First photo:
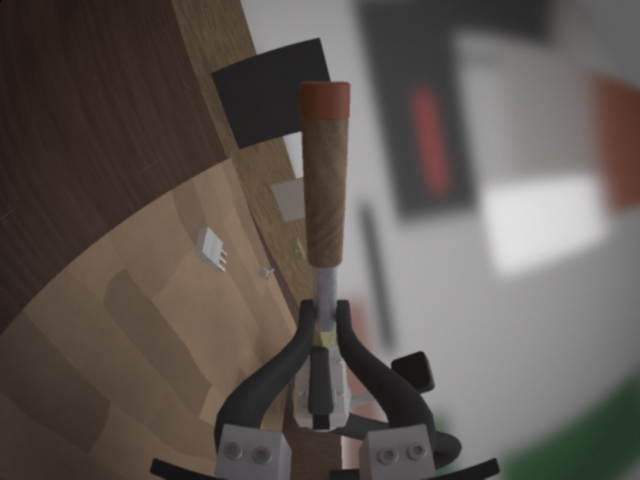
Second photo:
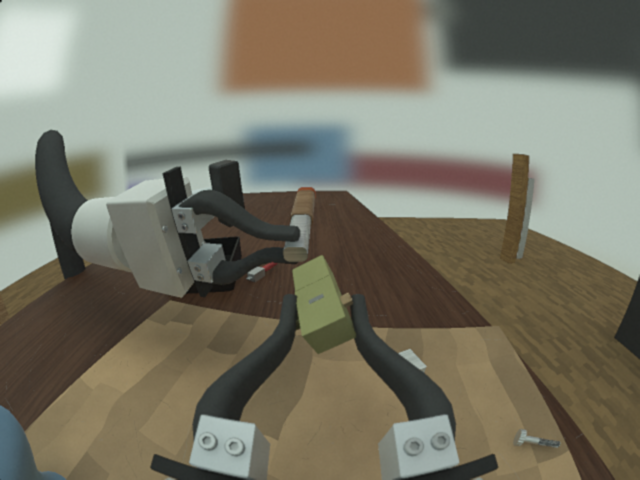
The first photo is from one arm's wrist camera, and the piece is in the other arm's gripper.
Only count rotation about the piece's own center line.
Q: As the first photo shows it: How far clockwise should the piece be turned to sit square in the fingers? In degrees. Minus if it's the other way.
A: -25
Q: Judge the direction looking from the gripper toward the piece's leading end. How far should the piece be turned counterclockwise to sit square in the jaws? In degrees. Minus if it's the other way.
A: -25
